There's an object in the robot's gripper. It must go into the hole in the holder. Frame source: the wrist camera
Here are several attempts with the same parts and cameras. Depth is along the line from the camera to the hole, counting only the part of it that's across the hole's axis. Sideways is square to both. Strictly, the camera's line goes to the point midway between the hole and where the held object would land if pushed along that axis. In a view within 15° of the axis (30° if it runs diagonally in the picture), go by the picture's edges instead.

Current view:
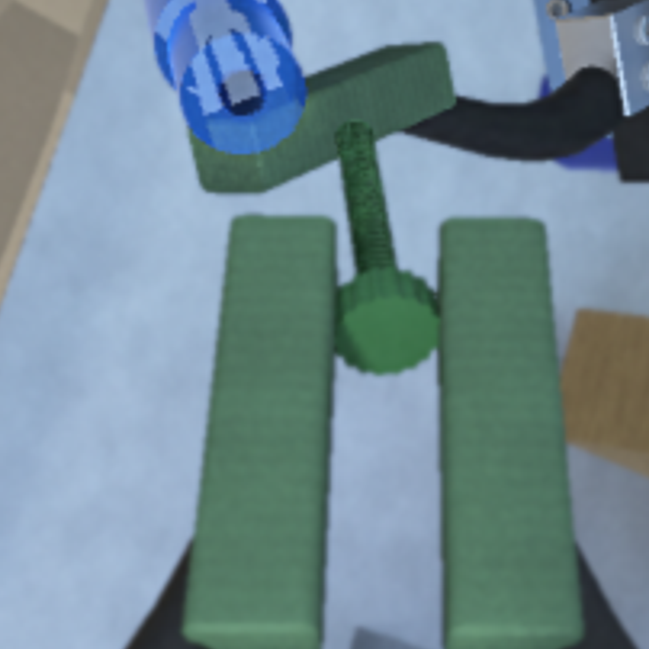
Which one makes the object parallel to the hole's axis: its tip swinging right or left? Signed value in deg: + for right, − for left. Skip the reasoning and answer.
-11
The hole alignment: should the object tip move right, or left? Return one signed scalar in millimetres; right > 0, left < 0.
-9

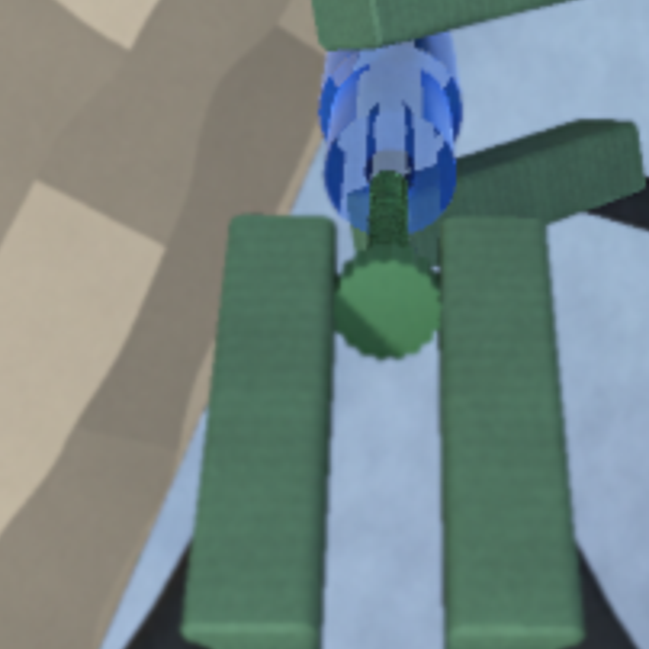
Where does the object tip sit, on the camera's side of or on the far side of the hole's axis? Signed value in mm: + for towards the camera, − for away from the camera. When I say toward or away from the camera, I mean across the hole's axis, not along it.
0
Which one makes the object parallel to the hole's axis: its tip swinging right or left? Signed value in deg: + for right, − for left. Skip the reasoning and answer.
0
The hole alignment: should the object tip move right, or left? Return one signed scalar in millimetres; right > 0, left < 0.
0

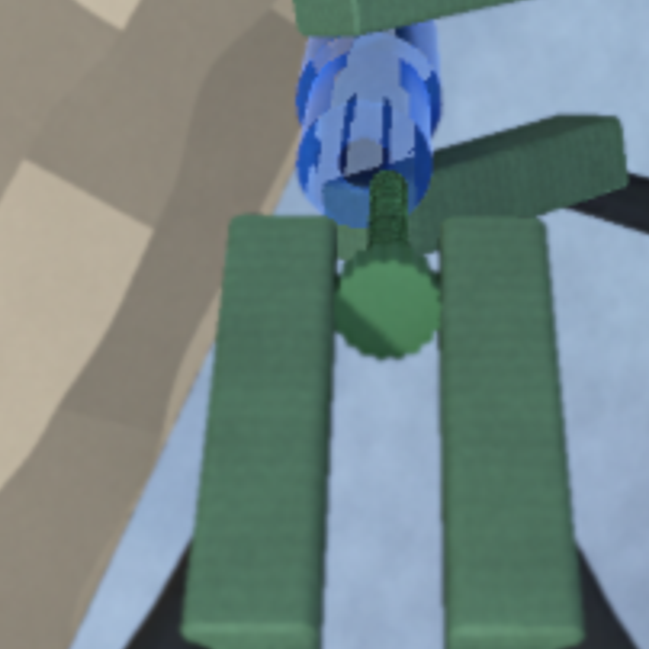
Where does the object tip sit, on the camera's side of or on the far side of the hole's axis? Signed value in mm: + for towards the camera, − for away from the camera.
-2
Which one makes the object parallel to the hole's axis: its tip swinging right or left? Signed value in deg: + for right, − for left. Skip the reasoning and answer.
0
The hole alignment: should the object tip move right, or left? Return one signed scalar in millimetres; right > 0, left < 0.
-3

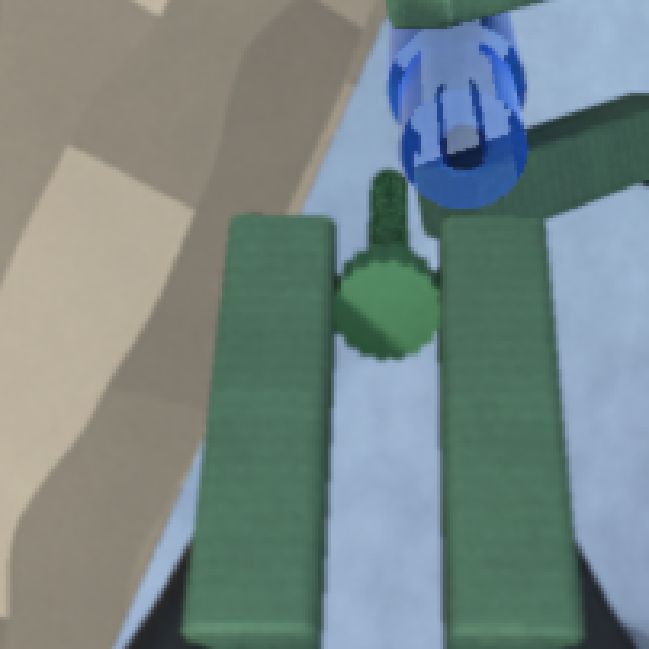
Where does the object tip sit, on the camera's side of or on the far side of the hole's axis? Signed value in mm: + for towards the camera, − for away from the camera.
1
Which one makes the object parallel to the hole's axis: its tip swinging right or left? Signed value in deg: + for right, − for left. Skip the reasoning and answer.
0
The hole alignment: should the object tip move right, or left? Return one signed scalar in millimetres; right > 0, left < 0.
8
